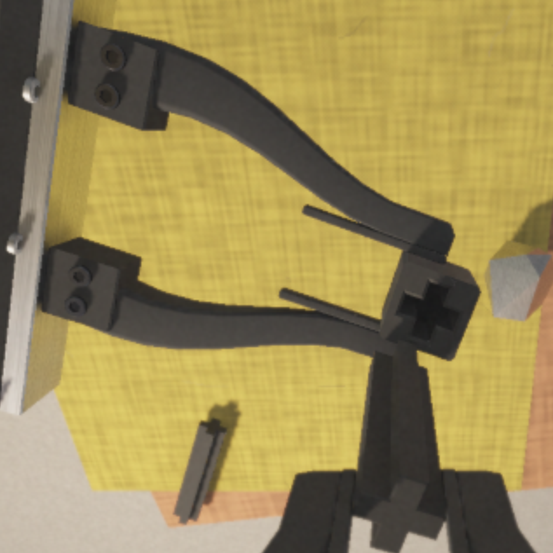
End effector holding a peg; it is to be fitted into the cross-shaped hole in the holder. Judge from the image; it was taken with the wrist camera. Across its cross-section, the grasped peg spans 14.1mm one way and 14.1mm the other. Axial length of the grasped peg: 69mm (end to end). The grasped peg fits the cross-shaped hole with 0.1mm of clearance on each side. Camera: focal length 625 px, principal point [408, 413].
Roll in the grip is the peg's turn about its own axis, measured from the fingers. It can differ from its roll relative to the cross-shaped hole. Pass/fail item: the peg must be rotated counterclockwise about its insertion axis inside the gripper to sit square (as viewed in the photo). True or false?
True
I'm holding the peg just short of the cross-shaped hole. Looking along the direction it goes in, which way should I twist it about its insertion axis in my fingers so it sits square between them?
Counterclockwise
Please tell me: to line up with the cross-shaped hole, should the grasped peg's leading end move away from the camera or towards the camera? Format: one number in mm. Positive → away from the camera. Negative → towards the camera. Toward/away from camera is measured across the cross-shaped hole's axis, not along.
-13.3
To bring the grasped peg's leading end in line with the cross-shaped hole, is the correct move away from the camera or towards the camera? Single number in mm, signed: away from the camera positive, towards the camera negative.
-13.3
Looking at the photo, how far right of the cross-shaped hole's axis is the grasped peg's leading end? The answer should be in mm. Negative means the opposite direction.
-8.9
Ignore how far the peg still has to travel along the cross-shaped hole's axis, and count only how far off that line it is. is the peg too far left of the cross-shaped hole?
yes
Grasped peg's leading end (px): [398, 367]
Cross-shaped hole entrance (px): [429, 313]
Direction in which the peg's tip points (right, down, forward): [-0.02, -0.40, 0.92]
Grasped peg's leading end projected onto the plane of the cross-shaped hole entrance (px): [398, 367]
